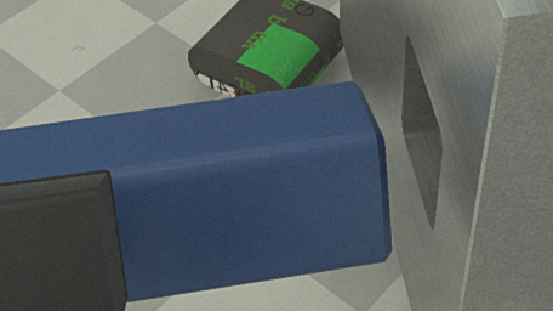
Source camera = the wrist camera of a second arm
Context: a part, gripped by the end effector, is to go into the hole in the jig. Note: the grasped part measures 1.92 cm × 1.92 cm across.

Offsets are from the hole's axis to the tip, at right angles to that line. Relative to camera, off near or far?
Far
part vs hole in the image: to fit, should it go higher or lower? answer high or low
high
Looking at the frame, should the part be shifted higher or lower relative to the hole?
Higher
